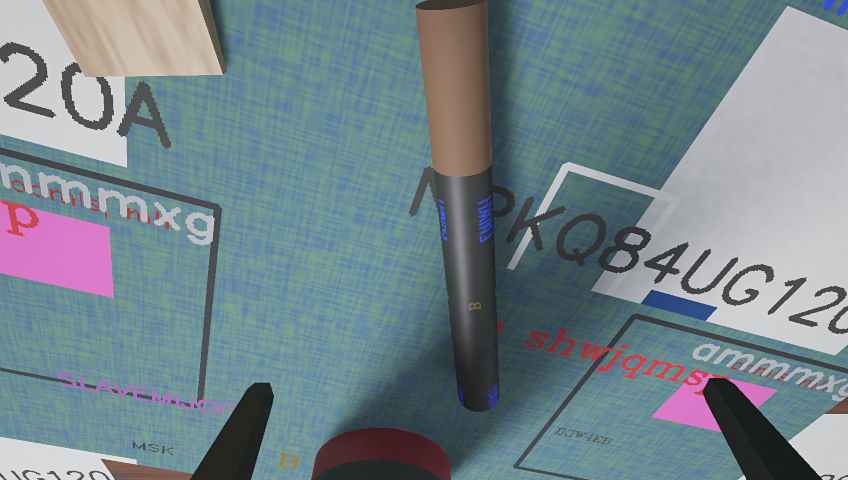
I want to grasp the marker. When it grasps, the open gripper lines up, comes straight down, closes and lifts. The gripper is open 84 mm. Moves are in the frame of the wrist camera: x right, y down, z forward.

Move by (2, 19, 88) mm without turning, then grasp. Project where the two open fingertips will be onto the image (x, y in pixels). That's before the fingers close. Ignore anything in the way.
(350, 368) and (574, 365)

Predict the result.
It's held firmly, and lifts cleanly.

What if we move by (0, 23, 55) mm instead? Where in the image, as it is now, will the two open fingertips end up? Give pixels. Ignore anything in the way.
(327, 409) and (601, 407)
